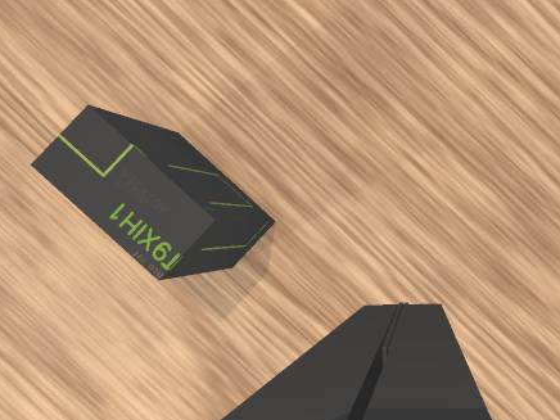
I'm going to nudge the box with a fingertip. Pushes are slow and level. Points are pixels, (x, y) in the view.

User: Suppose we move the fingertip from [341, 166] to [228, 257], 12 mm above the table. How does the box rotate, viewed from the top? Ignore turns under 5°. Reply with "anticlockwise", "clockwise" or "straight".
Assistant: clockwise
